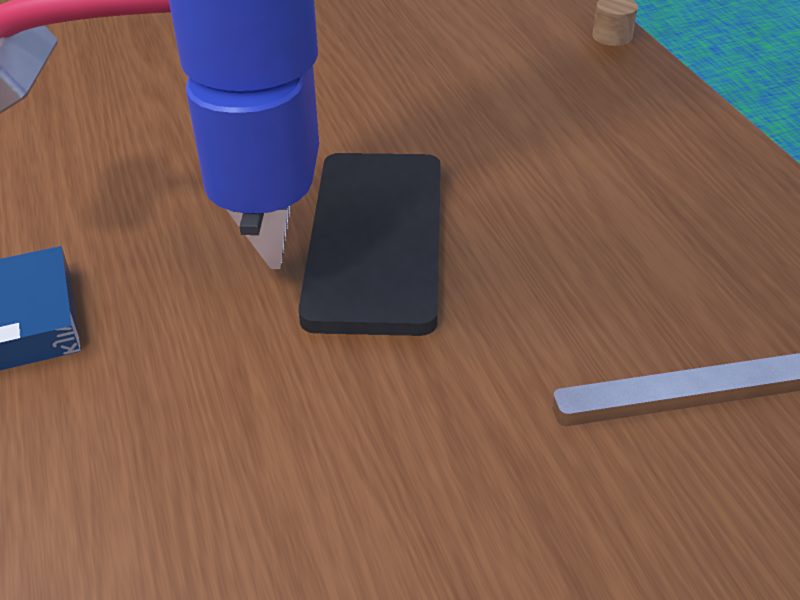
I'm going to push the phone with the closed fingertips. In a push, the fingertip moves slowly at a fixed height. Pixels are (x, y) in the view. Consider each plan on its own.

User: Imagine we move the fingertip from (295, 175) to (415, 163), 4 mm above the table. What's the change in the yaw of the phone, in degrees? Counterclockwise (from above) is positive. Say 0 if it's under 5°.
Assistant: -32

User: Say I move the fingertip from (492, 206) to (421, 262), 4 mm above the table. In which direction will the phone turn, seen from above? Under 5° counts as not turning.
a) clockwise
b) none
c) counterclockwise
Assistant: a

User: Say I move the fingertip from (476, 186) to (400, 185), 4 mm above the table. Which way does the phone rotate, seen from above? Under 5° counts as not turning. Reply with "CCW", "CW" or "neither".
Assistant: CCW

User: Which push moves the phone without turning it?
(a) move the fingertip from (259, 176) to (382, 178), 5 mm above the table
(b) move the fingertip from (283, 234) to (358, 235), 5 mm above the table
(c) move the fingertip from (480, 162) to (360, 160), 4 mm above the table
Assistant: (b)

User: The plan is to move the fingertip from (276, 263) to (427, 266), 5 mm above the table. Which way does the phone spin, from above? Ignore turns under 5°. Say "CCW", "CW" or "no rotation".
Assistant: CCW

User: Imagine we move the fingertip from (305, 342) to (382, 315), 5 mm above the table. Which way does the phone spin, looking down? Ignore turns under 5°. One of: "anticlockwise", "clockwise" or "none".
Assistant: anticlockwise

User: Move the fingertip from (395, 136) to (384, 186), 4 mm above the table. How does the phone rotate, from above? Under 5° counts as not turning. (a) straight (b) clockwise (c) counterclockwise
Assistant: a

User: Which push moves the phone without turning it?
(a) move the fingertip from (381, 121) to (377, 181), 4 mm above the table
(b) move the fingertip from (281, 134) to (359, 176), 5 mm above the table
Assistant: (a)

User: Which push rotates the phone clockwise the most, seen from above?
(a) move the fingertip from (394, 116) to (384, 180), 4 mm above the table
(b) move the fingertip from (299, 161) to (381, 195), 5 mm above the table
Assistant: (b)

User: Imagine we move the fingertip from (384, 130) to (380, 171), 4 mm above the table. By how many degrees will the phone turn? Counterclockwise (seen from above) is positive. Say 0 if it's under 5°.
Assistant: 0

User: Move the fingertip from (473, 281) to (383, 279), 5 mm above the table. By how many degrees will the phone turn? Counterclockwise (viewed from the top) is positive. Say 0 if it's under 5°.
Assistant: -18
